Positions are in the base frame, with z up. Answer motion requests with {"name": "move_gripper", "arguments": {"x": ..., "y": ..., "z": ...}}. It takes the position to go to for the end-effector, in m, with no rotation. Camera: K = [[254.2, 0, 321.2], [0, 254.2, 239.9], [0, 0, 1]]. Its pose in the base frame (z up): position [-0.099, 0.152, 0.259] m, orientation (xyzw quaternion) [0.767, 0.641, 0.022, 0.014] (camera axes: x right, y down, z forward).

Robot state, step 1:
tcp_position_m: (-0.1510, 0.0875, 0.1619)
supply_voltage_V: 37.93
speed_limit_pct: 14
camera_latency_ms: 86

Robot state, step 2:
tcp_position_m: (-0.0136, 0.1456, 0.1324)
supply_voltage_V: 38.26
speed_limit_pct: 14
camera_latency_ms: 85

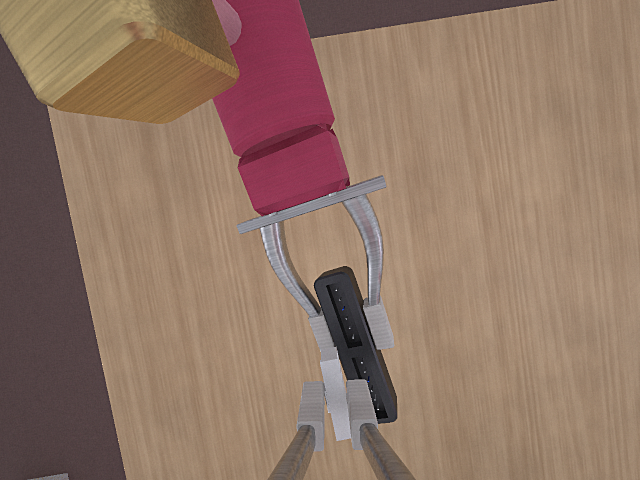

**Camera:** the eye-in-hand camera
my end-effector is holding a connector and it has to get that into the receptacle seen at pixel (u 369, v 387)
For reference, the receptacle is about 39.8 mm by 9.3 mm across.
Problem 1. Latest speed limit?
14%
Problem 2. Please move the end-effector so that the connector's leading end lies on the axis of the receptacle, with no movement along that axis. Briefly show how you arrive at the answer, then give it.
Now at (-0.0136, 0.1456, 0.1324)
Move by (0.0129, 0.0149, 0.0040)
x: -0.0136 + 0.0129 = -0.0007
y: 0.1456 + 0.0149 = 0.1605
z: 0.1324 + 0.0040 = 0.1364
Answer: {"name": "move_gripper", "arguments": {"x": -0.0007, "y": 0.1605, "z": 0.1364}}
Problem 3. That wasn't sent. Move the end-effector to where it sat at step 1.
{"name": "move_gripper", "arguments": {"x": -0.1510, "y": 0.0875, "z": 0.1619}}
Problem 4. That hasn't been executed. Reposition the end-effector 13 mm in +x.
{"name": "move_gripper", "arguments": {"x": -0.0006, "y": 0.1456, "z": 0.1324}}
